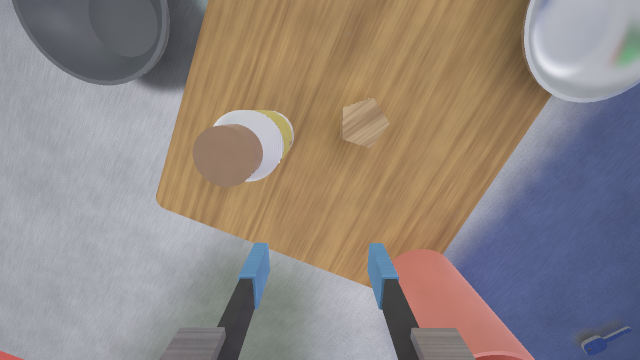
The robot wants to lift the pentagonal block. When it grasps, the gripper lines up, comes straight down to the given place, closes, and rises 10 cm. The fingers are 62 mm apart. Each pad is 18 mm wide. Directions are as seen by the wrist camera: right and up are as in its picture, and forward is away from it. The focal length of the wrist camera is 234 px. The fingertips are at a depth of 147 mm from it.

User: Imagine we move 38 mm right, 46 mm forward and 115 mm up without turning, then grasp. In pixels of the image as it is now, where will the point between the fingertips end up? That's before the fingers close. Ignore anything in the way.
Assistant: [364, 98]

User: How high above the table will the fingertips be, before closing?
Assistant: 5 mm

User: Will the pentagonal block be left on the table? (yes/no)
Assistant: no
